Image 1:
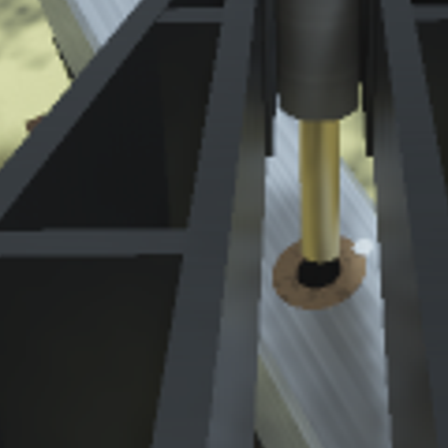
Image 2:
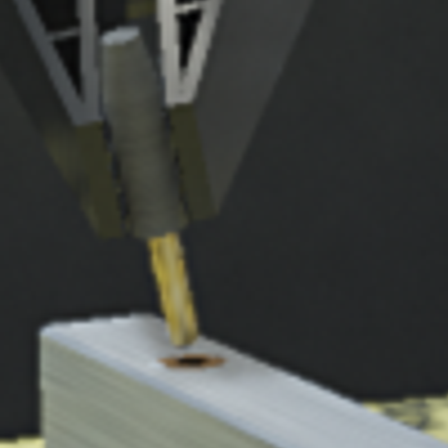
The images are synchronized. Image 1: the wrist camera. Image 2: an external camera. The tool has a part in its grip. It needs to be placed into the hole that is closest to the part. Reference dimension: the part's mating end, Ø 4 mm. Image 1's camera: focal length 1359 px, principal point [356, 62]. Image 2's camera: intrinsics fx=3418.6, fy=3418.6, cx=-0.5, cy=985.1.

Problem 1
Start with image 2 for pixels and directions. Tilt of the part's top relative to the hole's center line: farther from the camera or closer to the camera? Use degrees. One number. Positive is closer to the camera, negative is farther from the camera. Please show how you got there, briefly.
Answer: If it were straight, the part would be seen about 79° from end-on
It's seen about 66° from end-on
Its top leans 79 - 66 = 13° closer to the camera, so its tip points farther from the camera
=> 13

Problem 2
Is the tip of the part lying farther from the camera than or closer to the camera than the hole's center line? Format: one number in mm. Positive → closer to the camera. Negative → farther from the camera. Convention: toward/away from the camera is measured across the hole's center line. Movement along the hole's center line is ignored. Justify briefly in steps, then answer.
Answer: Image 2: tip at [185, 343], hole at [190, 362]
Image 1: tip at [320, 255], hole at [318, 270]
Let g be the gap along the axis, d the offset away from image 2's camera, and s the offset to the right in image 2
s ≈ -0.7 mm
In image 2 it looks 2.7 mm out along the axis: 0.98 g + 0.2 d = 2.7
In image 1 it looks 1.4 mm out along the axis: 0.66 g - 0.74 d + 0.14 s = 1.4
Solving: g = 2.7 mm, d = 0.4 mm
=> -0.4

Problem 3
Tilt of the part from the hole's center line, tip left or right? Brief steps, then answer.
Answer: Tip at [185, 343]
30 mm back along its center line: [143, 145]
If it were straight, that would be at [181, 127]
The difference has a component of 38.4 px left
At about 7.27 px/mm, that's 38.4 / 7.27 = 5.3 mm
Its top leans asin(5.3 / 30) = 10° that way, so its tip points right
=> Right

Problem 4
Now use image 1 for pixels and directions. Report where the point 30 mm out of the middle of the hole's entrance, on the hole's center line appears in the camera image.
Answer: [257, 54]

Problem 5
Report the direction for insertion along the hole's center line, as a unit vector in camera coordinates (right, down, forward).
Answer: [0.16, 0.74, 0.65]

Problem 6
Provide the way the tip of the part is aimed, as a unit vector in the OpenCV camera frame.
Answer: [0.00, 0.88, 0.47]

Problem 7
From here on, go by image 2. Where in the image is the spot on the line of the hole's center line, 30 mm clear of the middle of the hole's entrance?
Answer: [186, 147]

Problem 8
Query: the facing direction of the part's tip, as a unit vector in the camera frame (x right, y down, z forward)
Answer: [0.22, 0.80, 0.56]

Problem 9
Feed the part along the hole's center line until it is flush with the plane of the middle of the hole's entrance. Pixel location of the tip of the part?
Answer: [186, 361]

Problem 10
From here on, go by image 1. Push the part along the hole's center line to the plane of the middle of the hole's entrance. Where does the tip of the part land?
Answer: [325, 272]
